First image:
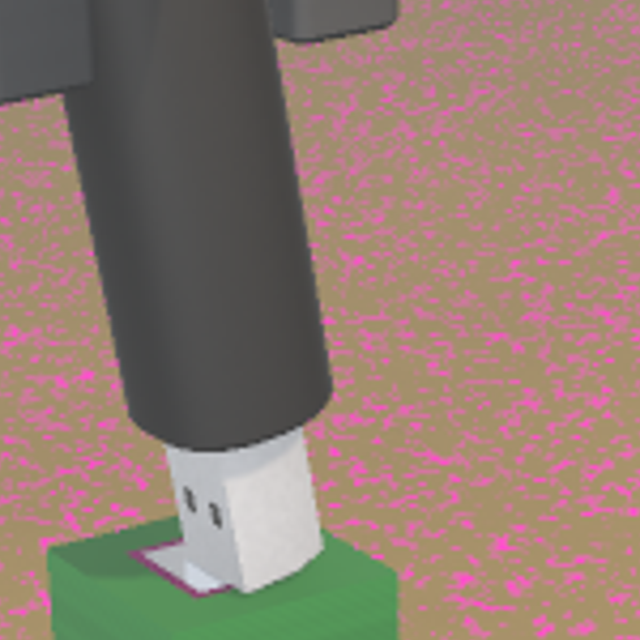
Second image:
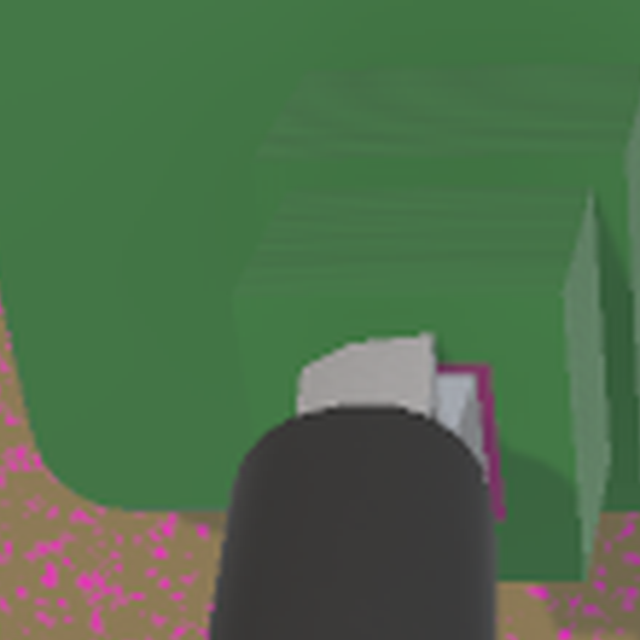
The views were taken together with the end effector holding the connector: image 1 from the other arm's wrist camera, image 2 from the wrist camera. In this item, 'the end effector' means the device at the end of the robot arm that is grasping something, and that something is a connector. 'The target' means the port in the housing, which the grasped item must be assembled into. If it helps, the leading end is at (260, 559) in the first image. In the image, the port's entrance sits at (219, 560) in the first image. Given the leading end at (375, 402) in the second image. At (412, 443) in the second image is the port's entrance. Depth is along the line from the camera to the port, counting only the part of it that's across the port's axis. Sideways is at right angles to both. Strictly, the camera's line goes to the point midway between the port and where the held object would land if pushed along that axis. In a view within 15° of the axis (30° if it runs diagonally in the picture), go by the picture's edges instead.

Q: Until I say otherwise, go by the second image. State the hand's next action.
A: Tilt the connector's rear end 8.2° left and 4.2° away from the camera, pivoting on its leading end. Move the connector 2.7 mm right and 2.2 mm away from the camera. Then push it straight in.
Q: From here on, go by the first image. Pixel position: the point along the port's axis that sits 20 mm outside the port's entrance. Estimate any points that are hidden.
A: (207, 290)
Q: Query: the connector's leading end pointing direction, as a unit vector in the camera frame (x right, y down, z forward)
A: [0.20, 0.82, 0.54]
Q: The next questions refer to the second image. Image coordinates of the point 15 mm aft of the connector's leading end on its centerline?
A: (362, 559)
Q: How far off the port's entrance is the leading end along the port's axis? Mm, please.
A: 0.7 mm
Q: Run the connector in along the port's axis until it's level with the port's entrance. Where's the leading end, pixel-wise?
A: (378, 396)
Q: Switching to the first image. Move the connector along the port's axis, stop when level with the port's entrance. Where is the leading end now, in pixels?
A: (260, 568)
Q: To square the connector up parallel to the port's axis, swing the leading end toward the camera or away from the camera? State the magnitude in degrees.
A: toward, 5.0°
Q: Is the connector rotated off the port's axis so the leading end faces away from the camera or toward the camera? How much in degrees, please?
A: away, 5.0°
